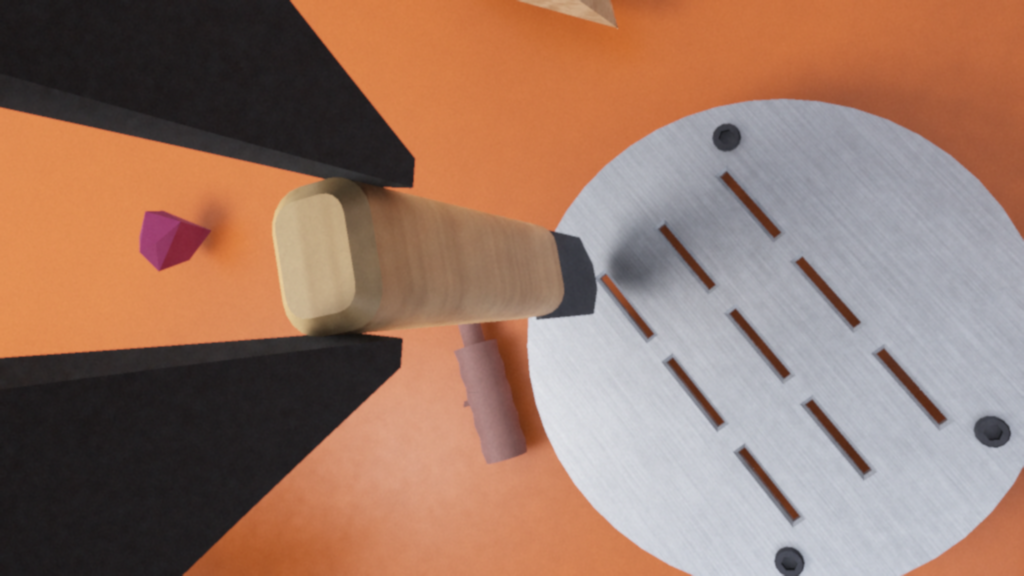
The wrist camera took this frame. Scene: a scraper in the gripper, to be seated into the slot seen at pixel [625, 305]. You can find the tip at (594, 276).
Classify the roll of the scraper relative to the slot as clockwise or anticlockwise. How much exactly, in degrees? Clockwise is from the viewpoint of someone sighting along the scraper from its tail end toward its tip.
clockwise, 28°

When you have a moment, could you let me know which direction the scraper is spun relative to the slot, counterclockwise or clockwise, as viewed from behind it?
Clockwise

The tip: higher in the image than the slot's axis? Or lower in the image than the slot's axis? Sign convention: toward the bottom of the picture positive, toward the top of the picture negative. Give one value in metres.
-0.007

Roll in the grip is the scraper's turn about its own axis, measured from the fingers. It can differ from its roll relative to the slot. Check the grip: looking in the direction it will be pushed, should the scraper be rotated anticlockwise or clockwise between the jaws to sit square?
It should be rotated clockwise between the jaws.

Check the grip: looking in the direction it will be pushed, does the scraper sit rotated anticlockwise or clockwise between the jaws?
It sits rotated anticlockwise between the jaws.
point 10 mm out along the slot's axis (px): (615, 306)
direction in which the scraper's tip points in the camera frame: [0.38, 0.01, 0.93]
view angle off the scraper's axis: 16°

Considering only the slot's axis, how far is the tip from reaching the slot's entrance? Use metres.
Unclear from nearly end-on: roughly 0.001 to 0.020 m. A side view would settle it.
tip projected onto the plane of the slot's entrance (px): (598, 276)
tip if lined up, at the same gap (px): (621, 306)
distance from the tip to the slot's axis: 0.010 m
